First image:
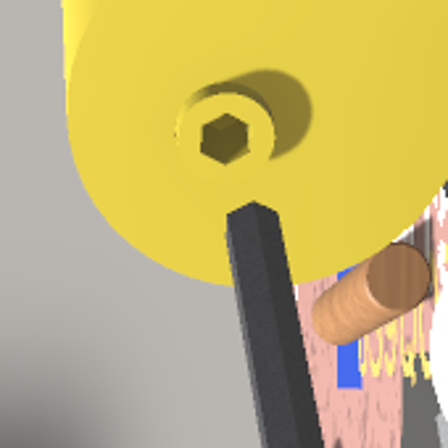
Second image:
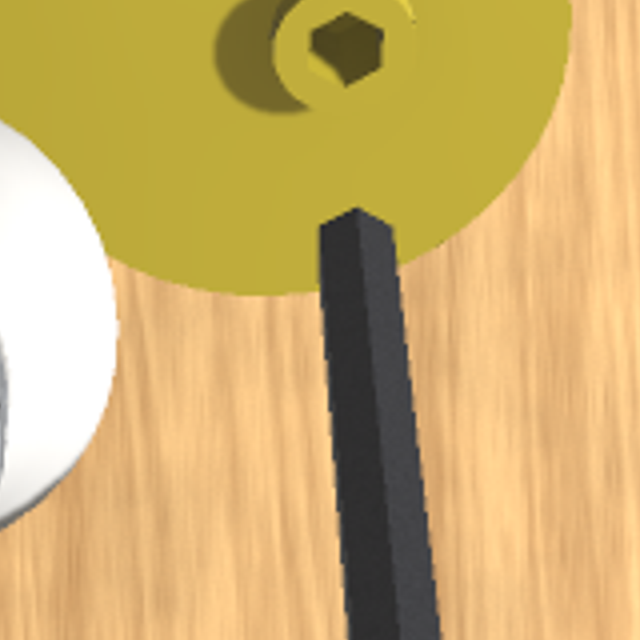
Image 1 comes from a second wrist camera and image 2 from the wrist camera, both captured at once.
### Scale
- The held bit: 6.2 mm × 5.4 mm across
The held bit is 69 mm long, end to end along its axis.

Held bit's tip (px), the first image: (251, 222)
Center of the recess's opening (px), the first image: (225, 139)
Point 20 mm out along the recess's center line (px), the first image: (240, 241)
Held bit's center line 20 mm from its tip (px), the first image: (275, 354)
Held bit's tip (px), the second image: (354, 242)
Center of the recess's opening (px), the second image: (345, 50)
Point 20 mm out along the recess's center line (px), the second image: (369, 205)
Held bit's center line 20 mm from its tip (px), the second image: (370, 398)
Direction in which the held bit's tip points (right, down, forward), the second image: [-0.04, -0.71, 0.70]
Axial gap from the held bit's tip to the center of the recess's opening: 21 mm
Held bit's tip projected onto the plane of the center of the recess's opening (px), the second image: (331, 80)
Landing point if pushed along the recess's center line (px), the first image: (235, 117)
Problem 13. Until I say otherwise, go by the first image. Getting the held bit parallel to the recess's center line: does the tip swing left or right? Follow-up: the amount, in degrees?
1° right
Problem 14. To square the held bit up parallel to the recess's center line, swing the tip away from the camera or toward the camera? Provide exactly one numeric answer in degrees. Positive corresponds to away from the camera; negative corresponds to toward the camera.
6
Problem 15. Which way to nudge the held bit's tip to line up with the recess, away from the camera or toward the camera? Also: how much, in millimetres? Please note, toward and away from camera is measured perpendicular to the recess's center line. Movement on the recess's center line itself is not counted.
2 mm away
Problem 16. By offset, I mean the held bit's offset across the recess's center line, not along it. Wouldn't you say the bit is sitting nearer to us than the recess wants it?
Yes
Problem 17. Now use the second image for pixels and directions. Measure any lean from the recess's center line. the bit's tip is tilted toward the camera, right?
no
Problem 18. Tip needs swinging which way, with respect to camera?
Toward the camera.
